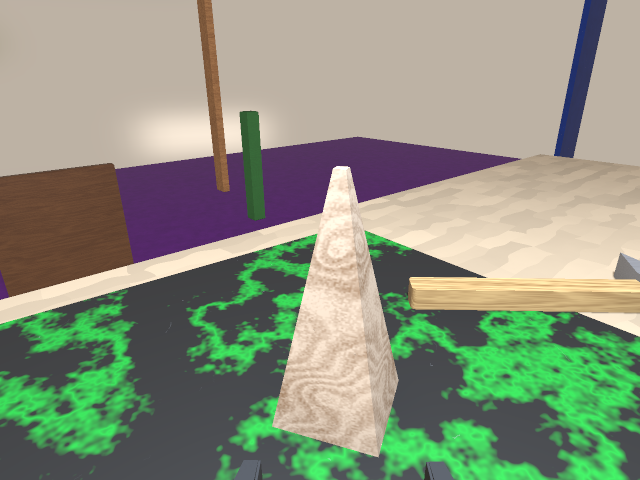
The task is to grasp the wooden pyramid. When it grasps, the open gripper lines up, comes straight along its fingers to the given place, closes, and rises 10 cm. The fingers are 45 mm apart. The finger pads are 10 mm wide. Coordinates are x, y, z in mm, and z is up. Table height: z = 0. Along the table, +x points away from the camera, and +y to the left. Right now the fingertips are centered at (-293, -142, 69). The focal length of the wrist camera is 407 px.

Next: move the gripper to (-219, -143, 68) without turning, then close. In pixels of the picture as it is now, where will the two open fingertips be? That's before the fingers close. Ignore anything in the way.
(286, 326) and (387, 326)

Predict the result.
The fingers miss it, and close on air.

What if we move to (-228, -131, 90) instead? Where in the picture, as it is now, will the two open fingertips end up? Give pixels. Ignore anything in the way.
(254, 292) and (365, 292)

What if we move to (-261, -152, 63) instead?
(304, 403) and (431, 404)
